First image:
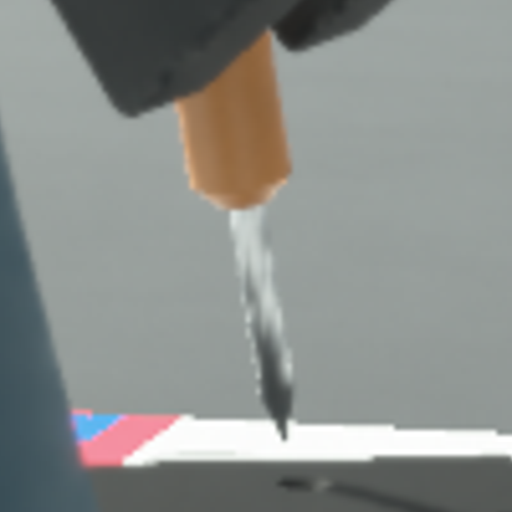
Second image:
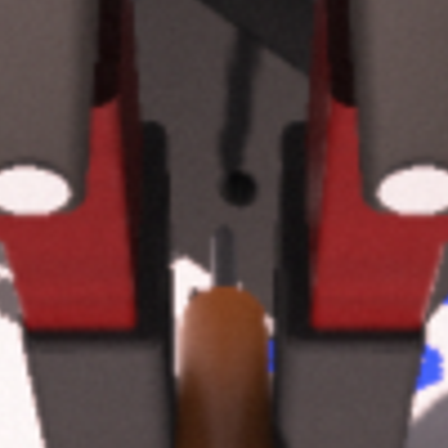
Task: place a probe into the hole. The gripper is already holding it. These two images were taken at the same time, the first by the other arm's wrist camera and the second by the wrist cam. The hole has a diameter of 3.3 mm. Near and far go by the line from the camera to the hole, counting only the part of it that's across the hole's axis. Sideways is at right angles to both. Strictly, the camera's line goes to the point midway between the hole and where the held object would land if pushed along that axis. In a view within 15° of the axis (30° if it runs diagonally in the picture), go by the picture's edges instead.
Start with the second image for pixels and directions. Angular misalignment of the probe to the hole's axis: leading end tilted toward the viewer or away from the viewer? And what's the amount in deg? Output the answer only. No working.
away, 7°

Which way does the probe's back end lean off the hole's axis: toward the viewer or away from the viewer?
toward

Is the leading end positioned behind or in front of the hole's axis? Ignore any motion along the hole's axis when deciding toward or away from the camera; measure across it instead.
behind

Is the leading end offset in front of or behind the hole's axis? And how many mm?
behind, 3.2 mm

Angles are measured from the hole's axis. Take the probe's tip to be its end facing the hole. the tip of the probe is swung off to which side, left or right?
left
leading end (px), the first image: (285, 441)
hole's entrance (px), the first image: (304, 483)
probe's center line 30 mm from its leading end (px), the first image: (226, 87)
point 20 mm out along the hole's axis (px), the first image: (309, 236)
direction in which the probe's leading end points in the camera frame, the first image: [0.13, 0.94, 0.30]
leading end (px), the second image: (224, 225)
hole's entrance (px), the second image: (238, 187)
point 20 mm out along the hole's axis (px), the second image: (189, 268)
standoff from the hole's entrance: 2.9 mm
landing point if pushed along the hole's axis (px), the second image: (230, 214)
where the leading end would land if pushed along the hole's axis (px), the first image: (284, 476)
